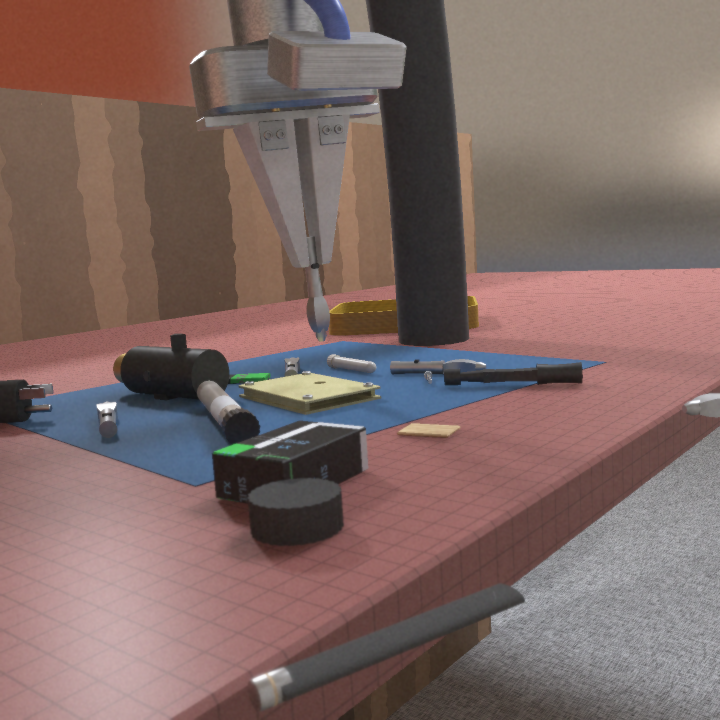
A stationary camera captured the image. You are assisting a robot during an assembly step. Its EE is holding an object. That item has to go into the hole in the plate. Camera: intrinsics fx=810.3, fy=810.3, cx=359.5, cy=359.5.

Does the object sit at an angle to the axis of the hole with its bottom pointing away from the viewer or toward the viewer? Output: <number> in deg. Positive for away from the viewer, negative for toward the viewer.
2
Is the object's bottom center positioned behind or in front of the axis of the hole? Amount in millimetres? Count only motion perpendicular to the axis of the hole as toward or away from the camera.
Can't tell exactly from this view: probably between 2 mm in front and 13 mm behind. A closer look or another angle would help.
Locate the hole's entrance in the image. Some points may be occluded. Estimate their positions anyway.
[319, 382]
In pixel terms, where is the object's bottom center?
[322, 341]
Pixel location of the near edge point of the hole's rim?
[319, 383]
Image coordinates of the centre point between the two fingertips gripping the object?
[311, 265]
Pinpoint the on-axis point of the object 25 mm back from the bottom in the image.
[316, 303]
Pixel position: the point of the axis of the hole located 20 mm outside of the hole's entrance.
[317, 352]
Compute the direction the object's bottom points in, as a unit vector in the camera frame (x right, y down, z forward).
[0.13, 0.97, 0.19]
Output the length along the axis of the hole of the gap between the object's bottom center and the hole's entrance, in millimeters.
26
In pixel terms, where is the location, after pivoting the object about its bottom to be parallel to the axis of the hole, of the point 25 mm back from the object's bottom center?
[319, 303]
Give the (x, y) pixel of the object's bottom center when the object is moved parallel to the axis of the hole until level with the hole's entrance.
[324, 379]
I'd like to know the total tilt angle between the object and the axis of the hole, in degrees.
4
